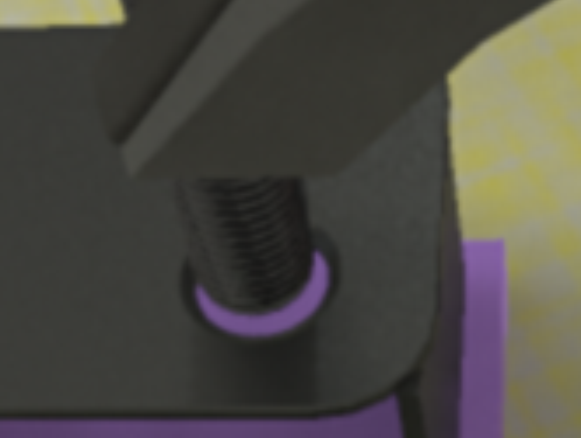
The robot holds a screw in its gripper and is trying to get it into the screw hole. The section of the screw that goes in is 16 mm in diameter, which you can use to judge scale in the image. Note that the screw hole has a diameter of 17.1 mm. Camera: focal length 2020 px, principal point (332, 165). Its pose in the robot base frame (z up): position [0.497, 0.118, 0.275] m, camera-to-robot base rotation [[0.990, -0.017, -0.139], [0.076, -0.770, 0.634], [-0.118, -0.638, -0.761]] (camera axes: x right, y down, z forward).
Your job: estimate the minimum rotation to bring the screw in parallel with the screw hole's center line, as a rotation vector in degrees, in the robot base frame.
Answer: [-11, -4, 0]
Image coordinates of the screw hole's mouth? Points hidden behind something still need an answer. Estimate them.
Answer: (260, 275)
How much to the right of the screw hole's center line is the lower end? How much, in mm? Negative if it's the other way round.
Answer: 0
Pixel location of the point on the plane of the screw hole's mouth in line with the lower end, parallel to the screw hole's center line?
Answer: (257, 270)
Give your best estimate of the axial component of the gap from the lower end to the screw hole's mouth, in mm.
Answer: 2
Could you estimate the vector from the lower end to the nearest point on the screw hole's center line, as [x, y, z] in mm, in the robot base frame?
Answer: [0.5, -0.7, 0.0]
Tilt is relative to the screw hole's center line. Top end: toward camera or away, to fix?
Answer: away
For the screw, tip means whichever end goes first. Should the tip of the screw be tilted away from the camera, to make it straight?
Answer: No
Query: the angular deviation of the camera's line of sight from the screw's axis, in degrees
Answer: 26.4
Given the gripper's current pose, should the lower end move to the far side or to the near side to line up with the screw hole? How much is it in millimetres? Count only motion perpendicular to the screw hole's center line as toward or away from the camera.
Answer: 1 mm to the near side
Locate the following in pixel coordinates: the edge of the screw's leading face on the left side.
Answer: (200, 276)
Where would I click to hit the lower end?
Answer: (255, 263)
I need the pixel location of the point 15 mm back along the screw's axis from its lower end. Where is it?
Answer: (243, 209)
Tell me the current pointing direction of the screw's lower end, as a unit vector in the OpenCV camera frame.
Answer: [0.06, 0.48, 0.88]
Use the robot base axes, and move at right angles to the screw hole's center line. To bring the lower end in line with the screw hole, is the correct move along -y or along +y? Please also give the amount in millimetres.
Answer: 1 mm -y
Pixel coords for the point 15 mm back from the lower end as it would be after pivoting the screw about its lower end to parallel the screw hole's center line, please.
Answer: (237, 189)
